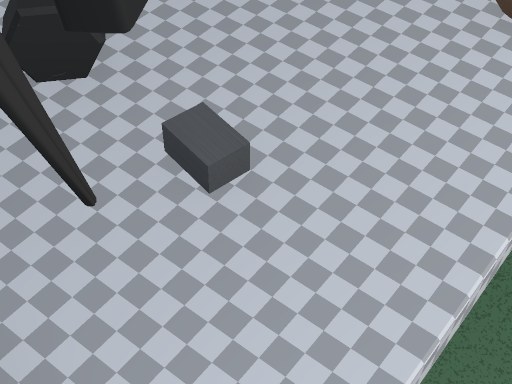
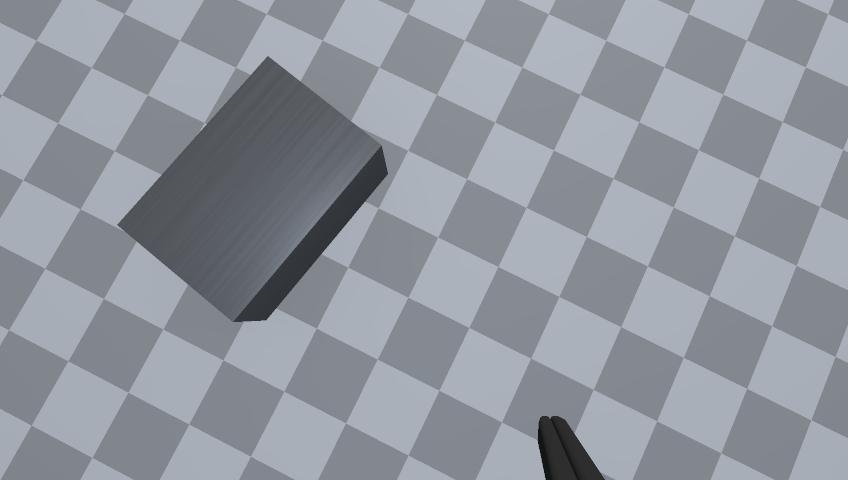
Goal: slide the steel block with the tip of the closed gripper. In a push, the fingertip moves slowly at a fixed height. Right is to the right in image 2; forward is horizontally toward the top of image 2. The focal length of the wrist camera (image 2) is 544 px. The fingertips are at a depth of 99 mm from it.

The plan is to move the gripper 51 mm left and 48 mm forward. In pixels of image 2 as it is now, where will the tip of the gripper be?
(277, 169)

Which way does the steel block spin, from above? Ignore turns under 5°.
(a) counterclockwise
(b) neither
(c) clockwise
a
